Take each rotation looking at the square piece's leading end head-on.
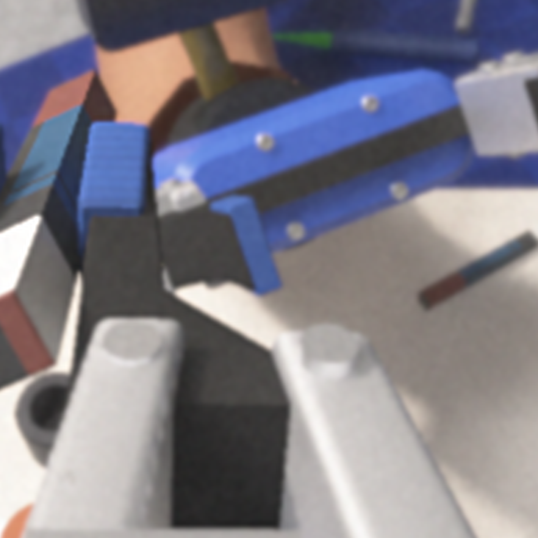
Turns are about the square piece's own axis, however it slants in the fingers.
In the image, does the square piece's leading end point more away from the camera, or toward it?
away
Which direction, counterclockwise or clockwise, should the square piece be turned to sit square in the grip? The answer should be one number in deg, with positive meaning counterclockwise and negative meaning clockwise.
27
